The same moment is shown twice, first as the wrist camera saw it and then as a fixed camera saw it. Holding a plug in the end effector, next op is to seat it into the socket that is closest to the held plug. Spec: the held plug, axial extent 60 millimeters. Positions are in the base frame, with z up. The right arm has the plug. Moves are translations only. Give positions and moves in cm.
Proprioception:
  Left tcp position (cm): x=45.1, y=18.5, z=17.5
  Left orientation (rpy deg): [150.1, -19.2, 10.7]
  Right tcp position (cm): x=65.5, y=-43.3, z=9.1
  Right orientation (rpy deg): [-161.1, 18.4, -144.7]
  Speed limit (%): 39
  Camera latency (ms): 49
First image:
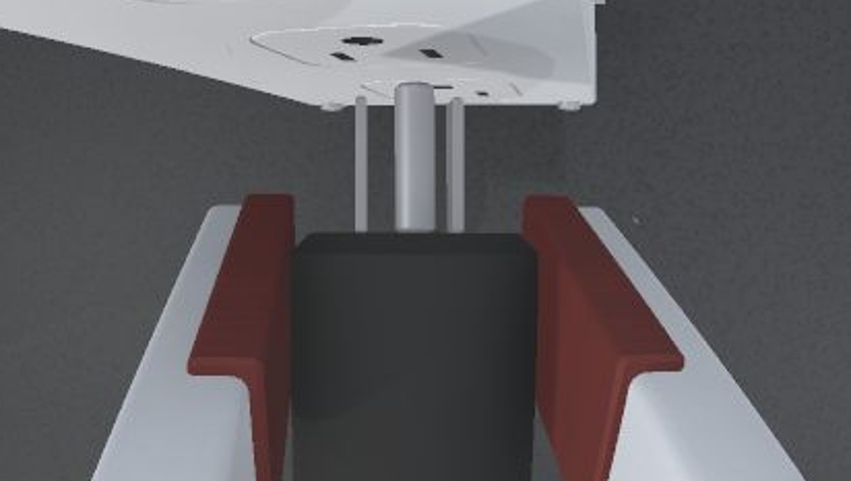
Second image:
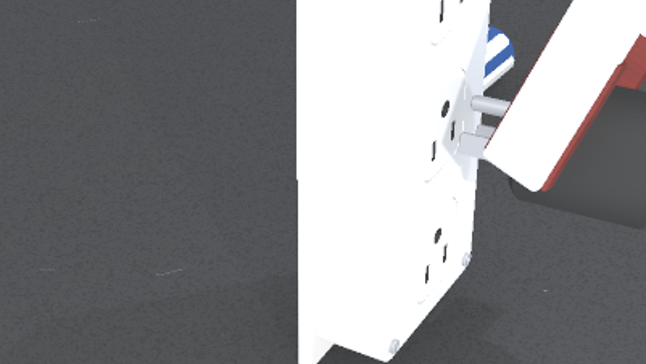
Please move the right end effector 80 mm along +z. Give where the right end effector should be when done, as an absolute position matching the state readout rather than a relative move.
x=65.5, y=-43.3, z=17.1

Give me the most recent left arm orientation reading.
[150.1, -19.2, 10.7]
